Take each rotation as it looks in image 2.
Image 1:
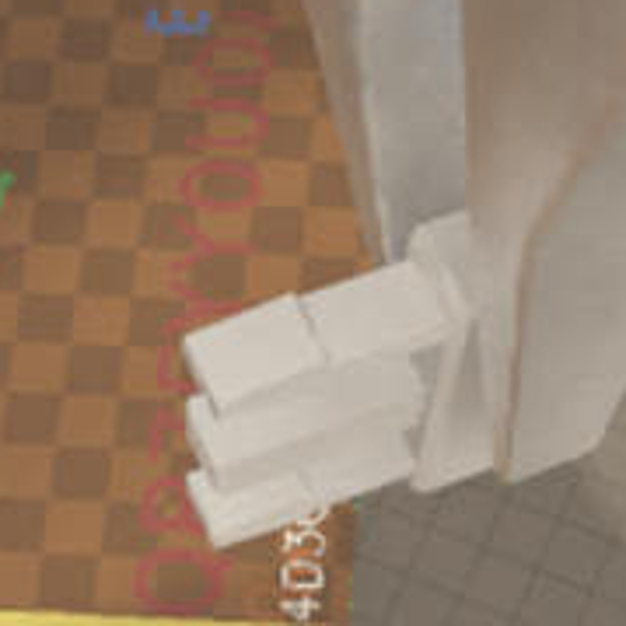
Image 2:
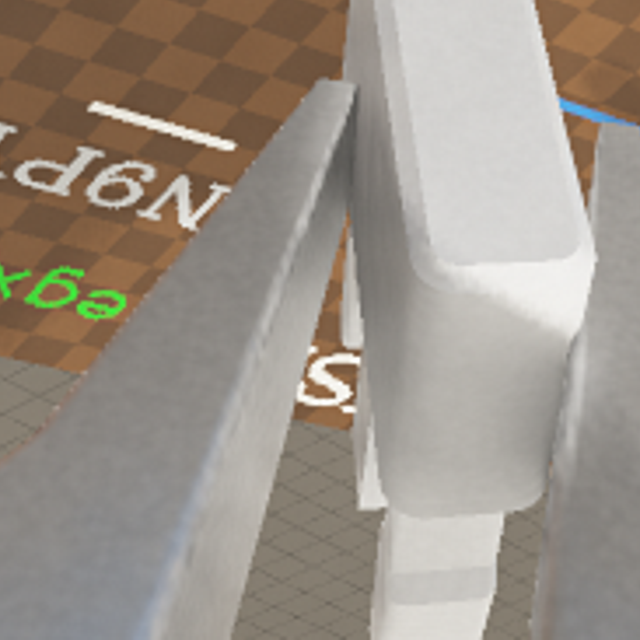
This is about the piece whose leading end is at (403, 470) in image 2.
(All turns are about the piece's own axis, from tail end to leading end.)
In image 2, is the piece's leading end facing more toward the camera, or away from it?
Away
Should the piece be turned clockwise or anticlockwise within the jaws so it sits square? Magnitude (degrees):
Clockwise, 17 degrees
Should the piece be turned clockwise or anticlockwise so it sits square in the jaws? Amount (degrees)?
Clockwise, 17 degrees
